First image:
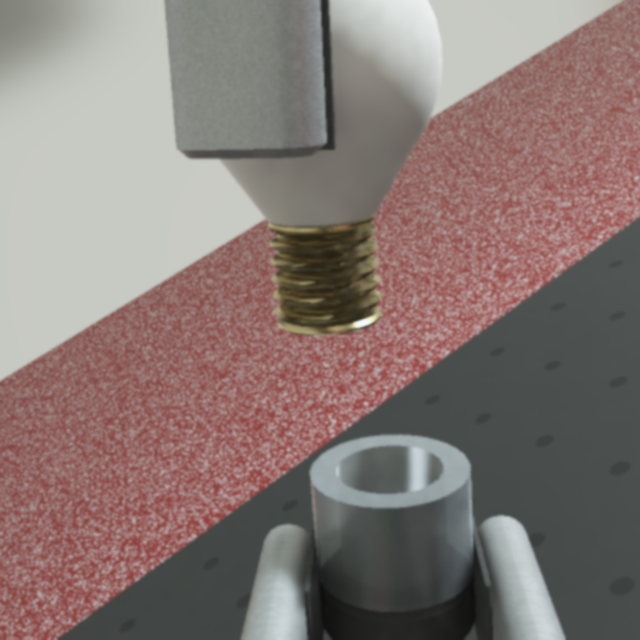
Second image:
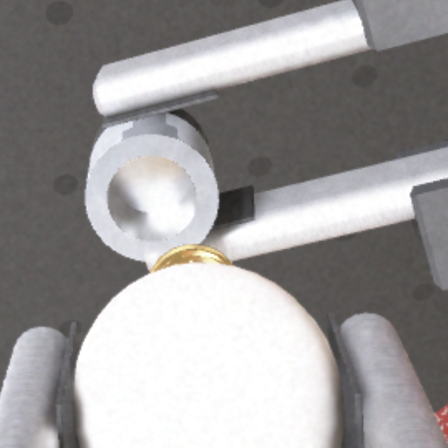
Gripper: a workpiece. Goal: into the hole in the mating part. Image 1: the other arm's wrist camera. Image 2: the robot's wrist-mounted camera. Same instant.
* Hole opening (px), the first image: x=389, y=468
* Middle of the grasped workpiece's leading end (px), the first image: x=329, y=320
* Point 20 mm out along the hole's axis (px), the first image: x=381, y=331
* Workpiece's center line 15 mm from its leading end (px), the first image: x=320, y=206
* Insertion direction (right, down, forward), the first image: [0.07, 0.97, 0.23]
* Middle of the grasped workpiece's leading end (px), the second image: x=194, y=286
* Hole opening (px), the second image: x=151, y=198
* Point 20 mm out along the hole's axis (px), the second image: x=152, y=244
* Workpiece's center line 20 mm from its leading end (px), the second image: x=201, y=351
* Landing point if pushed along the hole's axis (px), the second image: x=188, y=228
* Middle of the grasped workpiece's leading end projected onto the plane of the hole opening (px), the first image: x=340, y=485

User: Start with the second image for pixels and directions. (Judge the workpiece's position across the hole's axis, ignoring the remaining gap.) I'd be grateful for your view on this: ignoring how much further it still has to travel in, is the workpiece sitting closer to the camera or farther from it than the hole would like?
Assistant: farther

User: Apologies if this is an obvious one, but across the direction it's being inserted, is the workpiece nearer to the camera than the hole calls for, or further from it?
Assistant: further

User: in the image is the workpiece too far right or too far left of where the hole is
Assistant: too far right

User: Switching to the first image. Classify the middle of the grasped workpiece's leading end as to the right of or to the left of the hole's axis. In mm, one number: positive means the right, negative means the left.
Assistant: -6.8

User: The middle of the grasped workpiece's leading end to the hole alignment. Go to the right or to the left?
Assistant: Right
